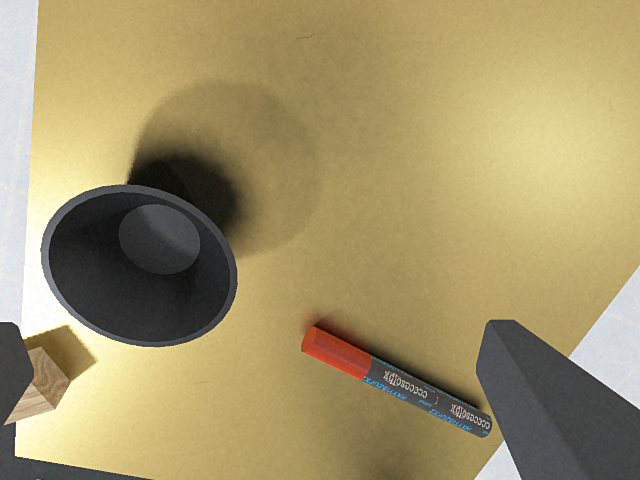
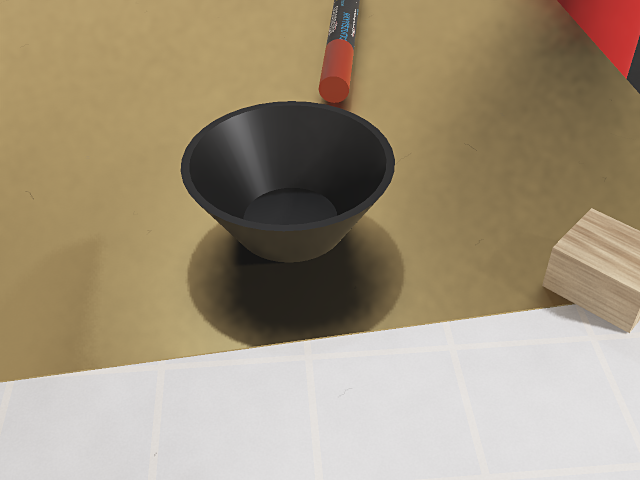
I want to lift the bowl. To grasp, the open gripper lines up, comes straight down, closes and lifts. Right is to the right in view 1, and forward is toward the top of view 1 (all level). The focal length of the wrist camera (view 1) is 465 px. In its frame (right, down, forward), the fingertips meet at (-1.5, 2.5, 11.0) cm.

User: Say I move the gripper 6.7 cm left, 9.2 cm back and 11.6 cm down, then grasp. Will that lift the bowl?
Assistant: No
